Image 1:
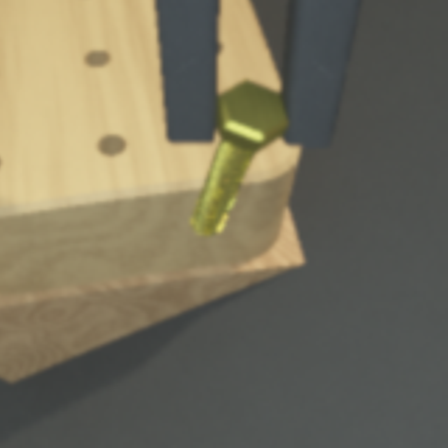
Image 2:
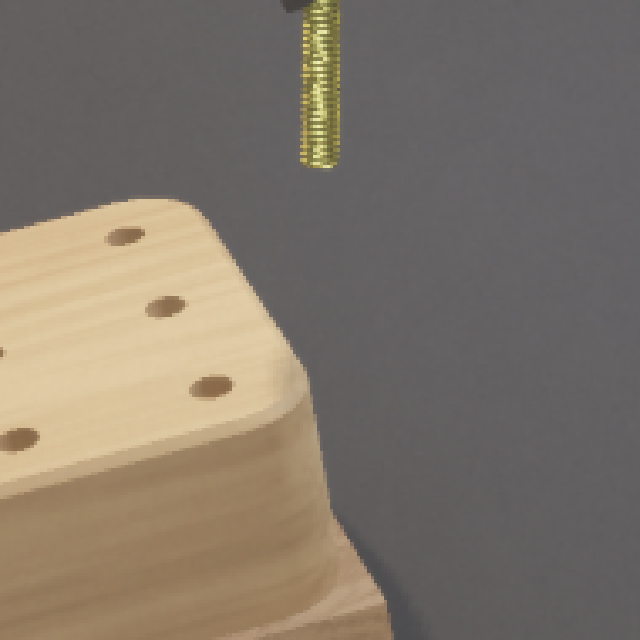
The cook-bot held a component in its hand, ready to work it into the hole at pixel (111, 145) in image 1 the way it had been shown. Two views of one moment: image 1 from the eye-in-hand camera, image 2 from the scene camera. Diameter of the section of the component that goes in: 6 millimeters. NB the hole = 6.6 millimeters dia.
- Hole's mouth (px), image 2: (165, 307)

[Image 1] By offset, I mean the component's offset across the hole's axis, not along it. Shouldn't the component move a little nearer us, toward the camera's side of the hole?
No

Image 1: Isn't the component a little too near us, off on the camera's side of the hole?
Yes
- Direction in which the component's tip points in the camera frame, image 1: [-0.15, 0.20, 0.97]
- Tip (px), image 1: (206, 222)
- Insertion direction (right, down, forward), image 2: [0.21, 0.89, 0.40]

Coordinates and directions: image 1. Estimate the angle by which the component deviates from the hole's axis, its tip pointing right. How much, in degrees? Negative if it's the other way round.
-7

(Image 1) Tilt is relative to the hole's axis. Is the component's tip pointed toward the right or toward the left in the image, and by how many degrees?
Toward the left, 7°
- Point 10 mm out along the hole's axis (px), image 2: (153, 249)

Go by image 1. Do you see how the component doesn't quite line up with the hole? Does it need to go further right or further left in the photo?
It needs to go further left.

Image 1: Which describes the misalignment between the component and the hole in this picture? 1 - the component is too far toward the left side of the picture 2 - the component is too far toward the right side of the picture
2
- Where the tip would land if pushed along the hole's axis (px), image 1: (203, 251)

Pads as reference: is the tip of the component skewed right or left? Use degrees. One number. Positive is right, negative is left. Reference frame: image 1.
-8
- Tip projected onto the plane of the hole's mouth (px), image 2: (329, 218)
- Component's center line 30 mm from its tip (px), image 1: (241, 138)
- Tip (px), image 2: (320, 163)
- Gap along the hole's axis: 9.7 mm
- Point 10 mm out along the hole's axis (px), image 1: (109, 113)

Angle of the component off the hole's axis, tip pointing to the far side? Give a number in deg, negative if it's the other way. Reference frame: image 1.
10

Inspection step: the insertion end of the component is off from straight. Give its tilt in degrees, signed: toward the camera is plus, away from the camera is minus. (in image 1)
-10°
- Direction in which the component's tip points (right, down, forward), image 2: [0.04, 0.96, 0.29]
